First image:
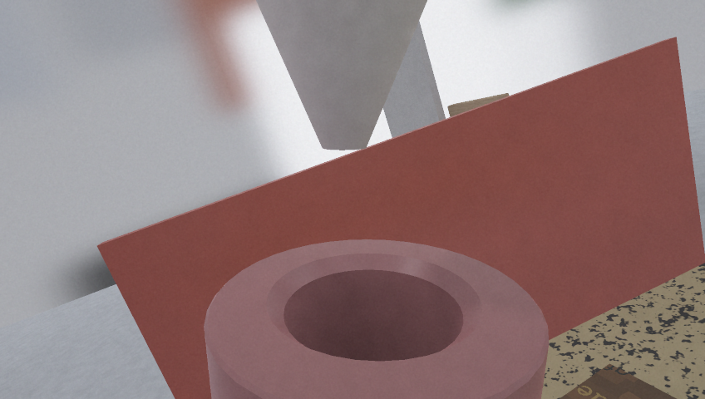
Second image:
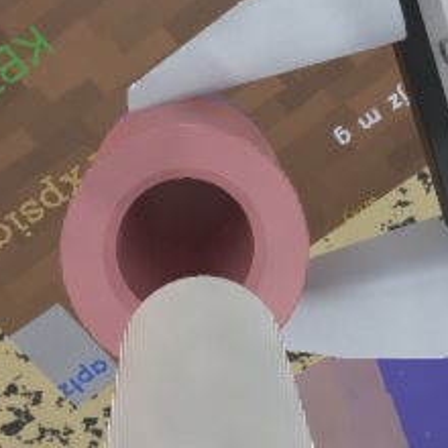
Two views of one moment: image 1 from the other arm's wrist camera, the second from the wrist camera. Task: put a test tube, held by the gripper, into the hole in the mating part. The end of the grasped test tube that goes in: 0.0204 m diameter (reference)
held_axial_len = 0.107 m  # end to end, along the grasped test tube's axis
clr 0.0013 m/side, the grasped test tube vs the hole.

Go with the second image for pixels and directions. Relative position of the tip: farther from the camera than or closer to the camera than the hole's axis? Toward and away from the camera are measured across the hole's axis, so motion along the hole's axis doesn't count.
farther
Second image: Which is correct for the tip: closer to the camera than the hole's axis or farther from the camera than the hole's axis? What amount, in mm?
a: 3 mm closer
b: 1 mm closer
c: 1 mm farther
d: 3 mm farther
d
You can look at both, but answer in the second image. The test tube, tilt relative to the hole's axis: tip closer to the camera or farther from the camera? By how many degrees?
0 degrees
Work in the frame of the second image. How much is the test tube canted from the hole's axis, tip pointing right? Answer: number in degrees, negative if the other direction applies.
0
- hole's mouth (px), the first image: (372, 292)
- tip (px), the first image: (344, 147)
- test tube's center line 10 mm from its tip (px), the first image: (343, 54)
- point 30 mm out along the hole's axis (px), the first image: (376, 45)
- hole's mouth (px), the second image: (185, 250)
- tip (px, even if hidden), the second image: (199, 308)
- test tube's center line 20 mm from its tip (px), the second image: (202, 364)
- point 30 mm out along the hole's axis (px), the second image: (185, 313)
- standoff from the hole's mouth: 19 mm
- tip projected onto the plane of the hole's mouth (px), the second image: (197, 269)
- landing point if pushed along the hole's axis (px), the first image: (345, 296)
